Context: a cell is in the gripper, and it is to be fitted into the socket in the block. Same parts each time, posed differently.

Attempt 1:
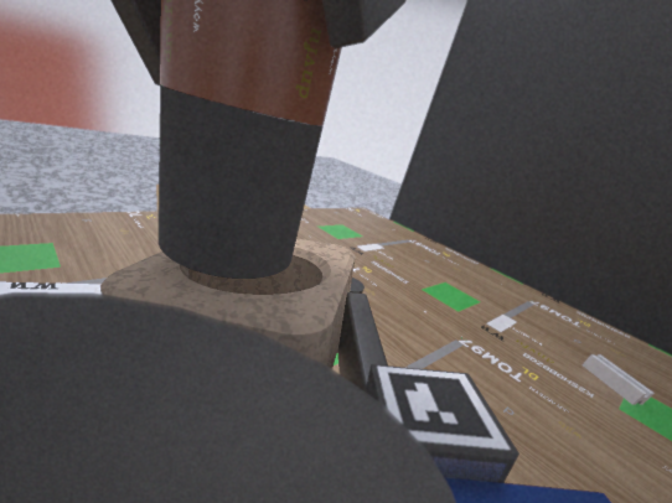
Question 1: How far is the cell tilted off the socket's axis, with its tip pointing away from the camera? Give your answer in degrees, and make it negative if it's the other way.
6.3
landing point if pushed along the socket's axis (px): (228, 264)

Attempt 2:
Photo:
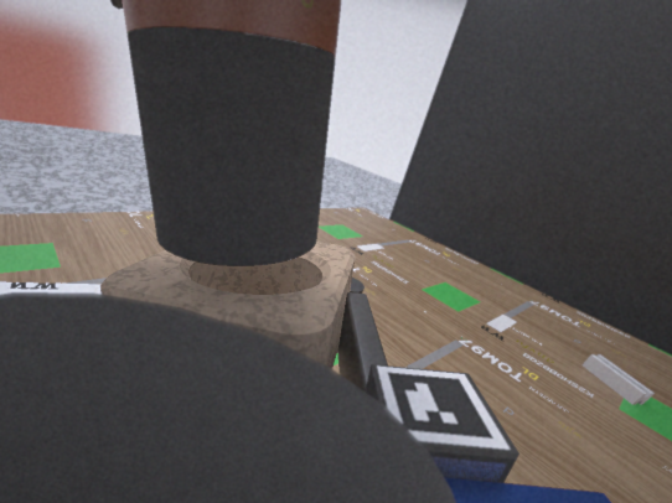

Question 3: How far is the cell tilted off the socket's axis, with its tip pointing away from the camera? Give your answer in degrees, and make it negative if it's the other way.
4.0
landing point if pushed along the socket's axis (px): (239, 283)

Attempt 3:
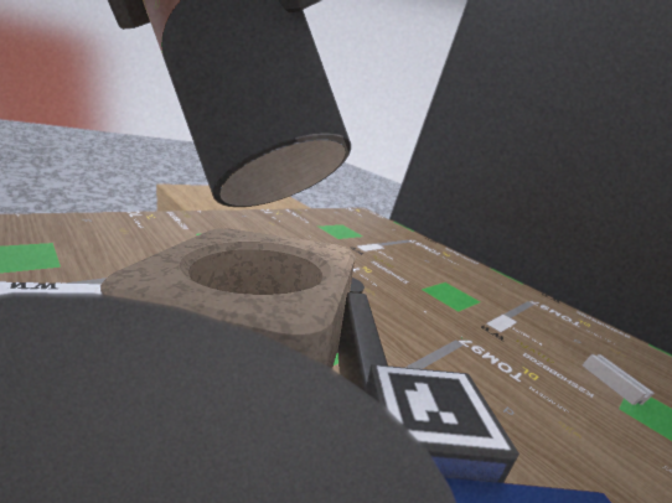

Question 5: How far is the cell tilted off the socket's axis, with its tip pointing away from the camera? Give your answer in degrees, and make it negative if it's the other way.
-27.6
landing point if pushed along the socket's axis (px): (278, 270)
